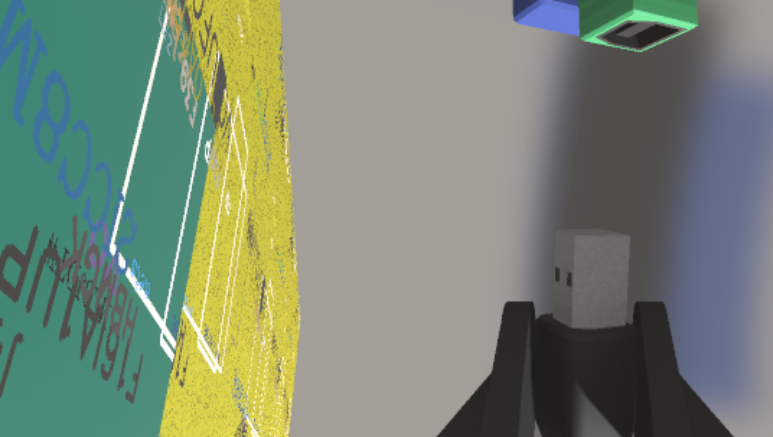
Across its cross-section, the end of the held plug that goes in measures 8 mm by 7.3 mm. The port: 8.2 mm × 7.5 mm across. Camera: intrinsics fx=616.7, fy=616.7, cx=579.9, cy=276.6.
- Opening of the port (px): (637, 34)
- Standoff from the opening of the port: 25.1 mm
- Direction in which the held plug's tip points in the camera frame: [0.04, -0.98, -0.17]
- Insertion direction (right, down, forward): [-0.04, -1.00, -0.04]
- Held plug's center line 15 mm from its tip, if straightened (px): (594, 347)

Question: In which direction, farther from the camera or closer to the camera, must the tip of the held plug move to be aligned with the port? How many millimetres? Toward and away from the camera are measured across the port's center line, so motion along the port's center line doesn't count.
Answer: 0.7 mm farther
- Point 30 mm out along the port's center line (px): (644, 267)

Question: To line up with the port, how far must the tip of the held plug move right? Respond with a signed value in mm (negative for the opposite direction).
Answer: 7.0

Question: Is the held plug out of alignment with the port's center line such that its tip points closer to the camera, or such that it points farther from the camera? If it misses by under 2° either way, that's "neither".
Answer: Closer

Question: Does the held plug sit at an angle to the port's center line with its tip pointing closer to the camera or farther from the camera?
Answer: Closer
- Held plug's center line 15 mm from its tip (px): (585, 343)
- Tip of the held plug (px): (590, 232)
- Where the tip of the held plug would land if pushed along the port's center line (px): (583, 36)

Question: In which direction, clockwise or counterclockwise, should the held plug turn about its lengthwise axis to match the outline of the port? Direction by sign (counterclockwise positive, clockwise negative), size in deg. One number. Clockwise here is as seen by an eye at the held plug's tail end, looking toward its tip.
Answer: -7
